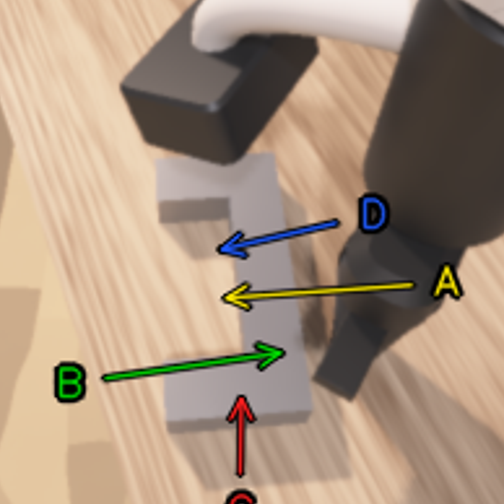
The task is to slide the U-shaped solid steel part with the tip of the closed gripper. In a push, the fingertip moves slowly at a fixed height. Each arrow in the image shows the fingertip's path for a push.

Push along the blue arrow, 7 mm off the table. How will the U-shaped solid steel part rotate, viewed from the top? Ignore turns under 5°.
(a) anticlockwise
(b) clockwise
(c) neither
a
